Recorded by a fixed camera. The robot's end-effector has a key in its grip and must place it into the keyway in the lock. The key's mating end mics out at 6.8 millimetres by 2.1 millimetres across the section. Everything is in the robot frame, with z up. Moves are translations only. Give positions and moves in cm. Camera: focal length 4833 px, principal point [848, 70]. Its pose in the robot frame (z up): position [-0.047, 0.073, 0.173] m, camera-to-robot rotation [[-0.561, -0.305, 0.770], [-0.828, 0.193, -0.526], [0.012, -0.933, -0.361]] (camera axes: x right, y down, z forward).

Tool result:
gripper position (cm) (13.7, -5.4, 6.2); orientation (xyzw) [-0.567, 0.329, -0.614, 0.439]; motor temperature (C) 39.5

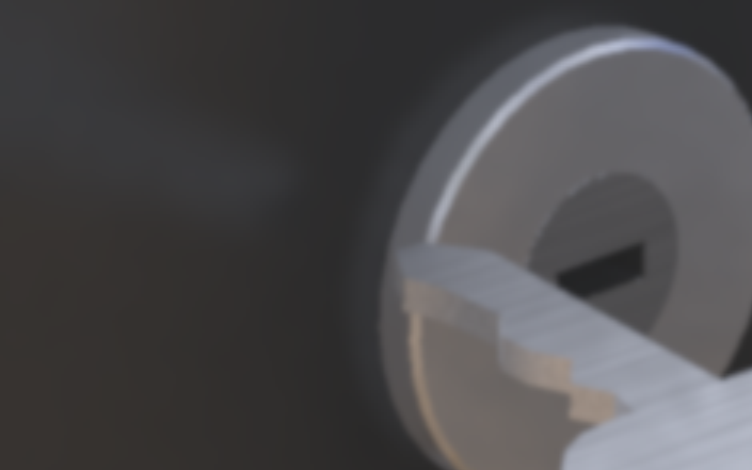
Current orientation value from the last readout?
[-0.567, 0.329, -0.614, 0.439]
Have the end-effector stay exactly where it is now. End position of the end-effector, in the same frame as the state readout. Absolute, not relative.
(13.7, -5.4, 6.2)
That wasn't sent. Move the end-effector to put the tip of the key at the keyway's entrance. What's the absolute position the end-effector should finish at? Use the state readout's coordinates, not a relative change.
(14.3, -7.0, 5.5)
